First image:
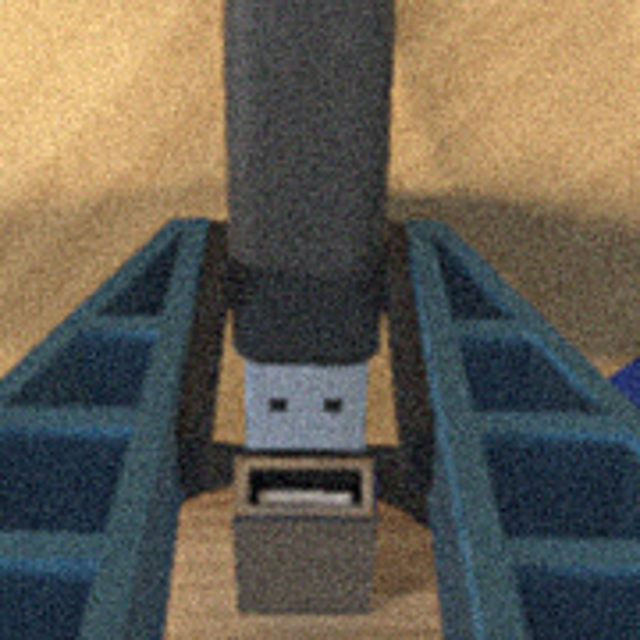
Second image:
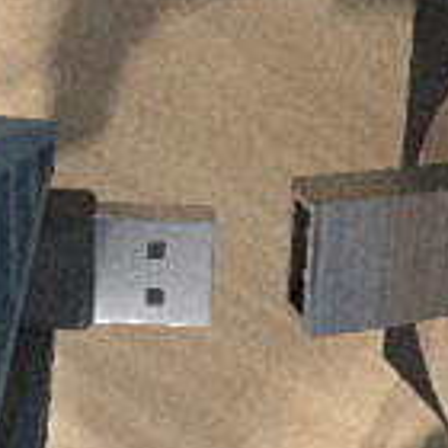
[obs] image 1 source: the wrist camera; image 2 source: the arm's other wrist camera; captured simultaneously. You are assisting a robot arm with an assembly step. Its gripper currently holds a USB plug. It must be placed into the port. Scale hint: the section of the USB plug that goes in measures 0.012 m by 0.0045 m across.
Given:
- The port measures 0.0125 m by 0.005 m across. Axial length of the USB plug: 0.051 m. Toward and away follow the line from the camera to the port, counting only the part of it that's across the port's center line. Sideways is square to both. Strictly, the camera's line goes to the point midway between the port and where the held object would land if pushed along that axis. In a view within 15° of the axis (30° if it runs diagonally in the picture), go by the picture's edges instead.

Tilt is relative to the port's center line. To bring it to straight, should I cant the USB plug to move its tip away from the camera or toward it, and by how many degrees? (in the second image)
Tip away from the camera, 12°
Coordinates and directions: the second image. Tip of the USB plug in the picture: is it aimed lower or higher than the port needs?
lower
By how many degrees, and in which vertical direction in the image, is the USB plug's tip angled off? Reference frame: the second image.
6° down
